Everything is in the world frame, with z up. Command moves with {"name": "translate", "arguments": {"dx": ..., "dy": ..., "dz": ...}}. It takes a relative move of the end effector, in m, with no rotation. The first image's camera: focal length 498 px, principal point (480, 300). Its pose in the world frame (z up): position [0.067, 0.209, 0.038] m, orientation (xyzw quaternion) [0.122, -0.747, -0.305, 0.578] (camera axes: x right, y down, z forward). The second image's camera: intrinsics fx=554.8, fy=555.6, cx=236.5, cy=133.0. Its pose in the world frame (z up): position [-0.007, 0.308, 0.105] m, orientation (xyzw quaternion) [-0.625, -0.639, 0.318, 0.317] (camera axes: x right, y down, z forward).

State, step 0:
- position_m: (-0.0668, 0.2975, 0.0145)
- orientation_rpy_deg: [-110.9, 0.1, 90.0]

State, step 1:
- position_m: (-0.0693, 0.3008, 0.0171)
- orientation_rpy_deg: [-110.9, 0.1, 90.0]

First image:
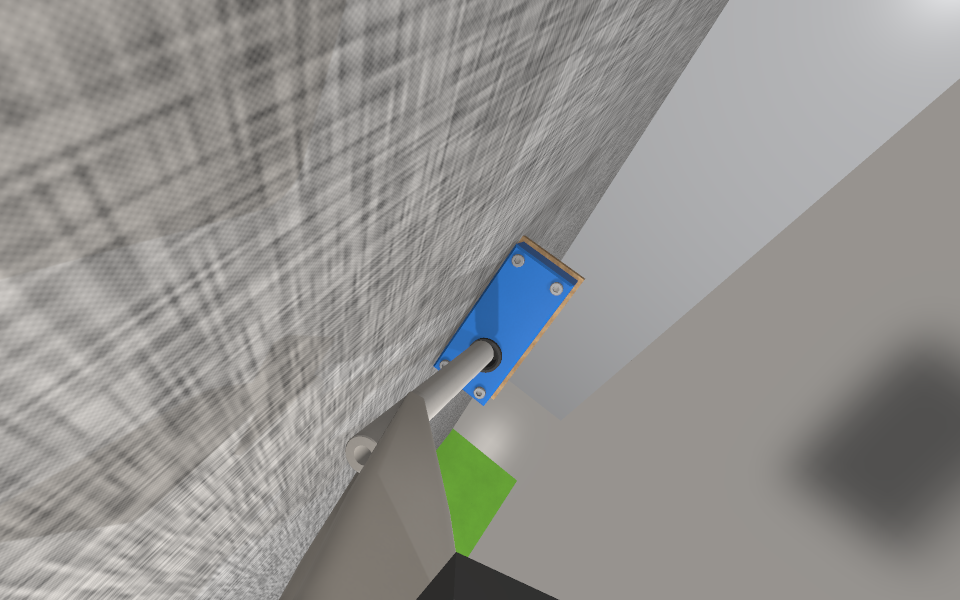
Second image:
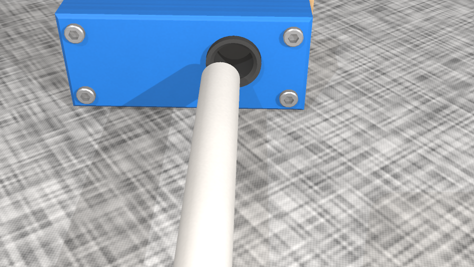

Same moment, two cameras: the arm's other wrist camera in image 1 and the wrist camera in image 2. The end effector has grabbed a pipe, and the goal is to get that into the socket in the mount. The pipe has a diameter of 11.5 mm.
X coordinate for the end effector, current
-0.0693
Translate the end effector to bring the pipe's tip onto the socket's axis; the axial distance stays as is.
{"name": "translate", "arguments": {"dx": 0.0000, "dy": 0.0037, "dz": 0.0012}}
